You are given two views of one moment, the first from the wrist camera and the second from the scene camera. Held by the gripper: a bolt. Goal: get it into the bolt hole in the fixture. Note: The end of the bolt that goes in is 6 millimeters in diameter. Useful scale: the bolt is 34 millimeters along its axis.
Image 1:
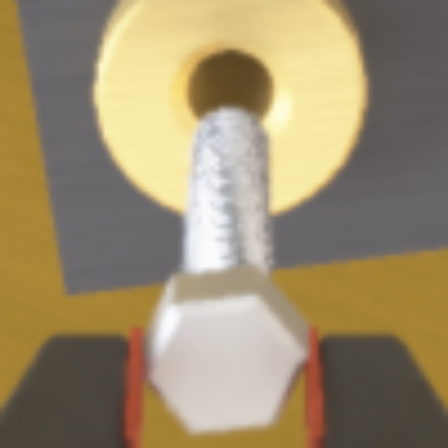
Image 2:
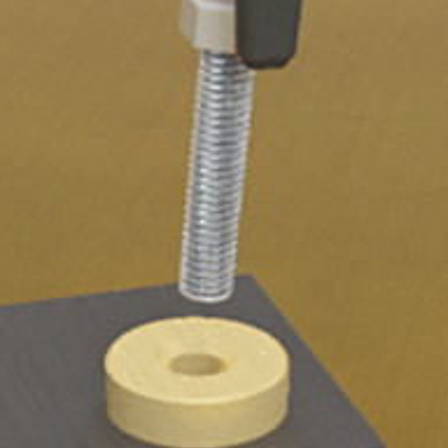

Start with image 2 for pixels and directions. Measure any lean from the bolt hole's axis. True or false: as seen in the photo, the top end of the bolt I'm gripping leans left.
False
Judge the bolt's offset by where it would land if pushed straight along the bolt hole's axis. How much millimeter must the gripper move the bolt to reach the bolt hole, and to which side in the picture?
0.8 mm to the left
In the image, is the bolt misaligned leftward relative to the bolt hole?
No
